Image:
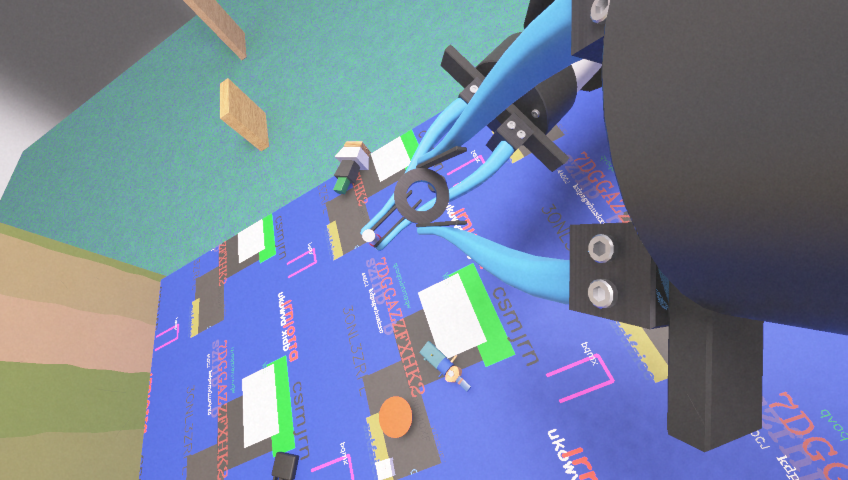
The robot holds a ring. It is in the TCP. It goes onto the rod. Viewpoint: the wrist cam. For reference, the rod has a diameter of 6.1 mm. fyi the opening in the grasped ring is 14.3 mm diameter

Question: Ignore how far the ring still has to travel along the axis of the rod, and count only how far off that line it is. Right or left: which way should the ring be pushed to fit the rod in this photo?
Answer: It should be pushed to the left.

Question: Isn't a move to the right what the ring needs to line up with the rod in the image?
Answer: No

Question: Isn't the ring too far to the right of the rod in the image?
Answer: Yes

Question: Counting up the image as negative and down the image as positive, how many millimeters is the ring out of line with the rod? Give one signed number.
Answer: -18.0 mm

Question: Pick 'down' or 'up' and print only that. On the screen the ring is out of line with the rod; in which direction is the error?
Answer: up

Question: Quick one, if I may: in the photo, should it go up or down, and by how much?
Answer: Down, 18.0 mm
